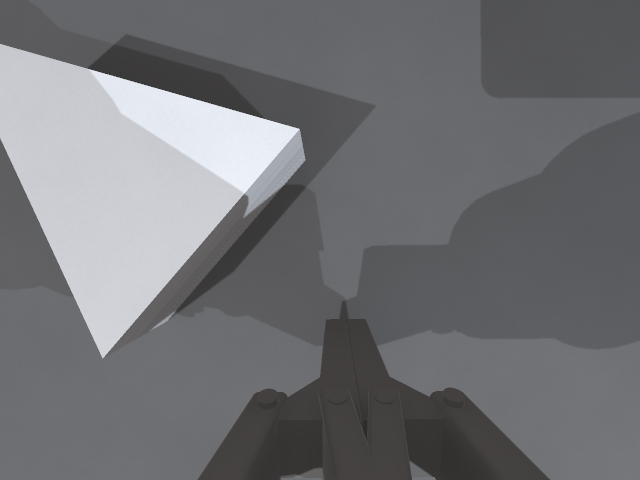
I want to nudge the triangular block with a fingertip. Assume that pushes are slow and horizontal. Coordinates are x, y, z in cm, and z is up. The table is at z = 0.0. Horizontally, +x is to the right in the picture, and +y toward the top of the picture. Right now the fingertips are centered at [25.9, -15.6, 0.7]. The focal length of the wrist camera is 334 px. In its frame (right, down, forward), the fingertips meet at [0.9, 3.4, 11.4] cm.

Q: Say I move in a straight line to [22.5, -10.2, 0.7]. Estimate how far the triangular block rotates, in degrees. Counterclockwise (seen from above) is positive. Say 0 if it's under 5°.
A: 17

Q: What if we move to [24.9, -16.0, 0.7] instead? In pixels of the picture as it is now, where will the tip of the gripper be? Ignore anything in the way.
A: [314, 349]

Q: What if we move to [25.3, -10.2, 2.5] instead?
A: [329, 170]

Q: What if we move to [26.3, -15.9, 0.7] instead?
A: [356, 348]

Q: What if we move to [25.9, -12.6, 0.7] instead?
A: [343, 250]
